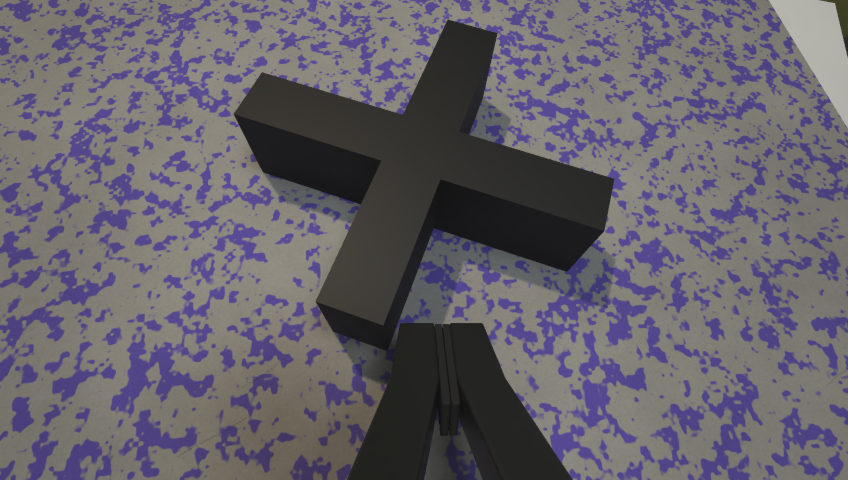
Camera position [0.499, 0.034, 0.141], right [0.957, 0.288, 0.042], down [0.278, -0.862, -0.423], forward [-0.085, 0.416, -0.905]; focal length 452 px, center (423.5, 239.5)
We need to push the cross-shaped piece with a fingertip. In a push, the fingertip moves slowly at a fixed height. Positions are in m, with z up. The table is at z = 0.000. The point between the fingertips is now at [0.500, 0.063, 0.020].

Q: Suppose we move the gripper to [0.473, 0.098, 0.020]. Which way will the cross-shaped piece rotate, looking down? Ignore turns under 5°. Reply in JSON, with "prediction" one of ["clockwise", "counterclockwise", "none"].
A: {"prediction": "clockwise"}
